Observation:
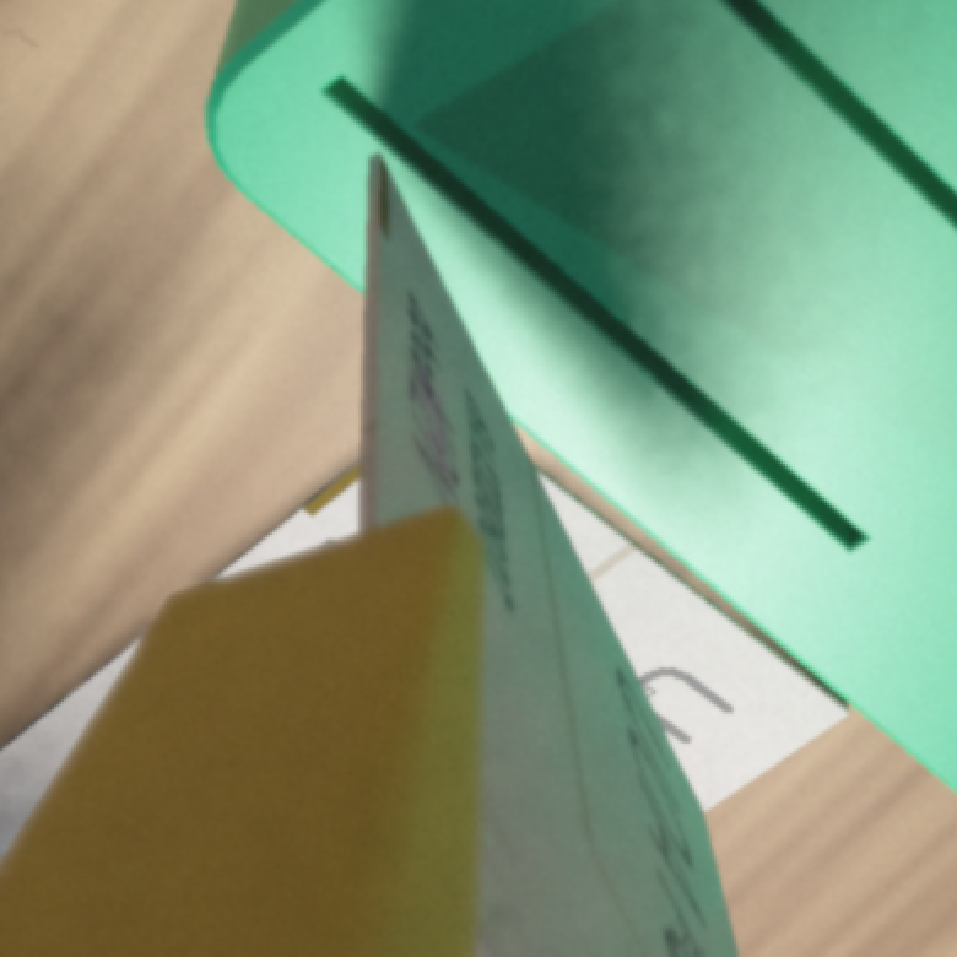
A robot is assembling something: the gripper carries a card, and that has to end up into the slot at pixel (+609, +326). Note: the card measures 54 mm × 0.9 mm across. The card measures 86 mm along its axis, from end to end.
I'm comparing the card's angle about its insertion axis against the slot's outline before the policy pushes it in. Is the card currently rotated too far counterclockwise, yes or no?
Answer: No.
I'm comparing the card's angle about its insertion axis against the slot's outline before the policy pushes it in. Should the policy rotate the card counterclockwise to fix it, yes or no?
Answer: Yes.
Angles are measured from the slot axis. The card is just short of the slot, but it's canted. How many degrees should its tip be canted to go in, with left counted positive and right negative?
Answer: -5°
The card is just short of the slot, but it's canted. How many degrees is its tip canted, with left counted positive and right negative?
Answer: +5°
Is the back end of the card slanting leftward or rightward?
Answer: It slants rightward.
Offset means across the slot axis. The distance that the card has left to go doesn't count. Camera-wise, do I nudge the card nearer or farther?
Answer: nearer
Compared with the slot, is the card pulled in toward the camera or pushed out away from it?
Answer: Pushed out
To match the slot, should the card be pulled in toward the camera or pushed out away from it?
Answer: Pulled in
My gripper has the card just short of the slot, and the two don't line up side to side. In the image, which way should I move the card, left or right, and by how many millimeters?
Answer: Right, 4.2 mm
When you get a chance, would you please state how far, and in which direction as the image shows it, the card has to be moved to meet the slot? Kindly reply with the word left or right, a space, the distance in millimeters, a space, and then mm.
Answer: right 4.2 mm
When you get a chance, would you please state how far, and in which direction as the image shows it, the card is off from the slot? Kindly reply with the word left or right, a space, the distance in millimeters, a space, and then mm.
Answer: left 4.2 mm
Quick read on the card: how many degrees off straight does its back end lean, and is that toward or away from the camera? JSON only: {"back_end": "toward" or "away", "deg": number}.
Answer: {"back_end": "toward", "deg": 20}
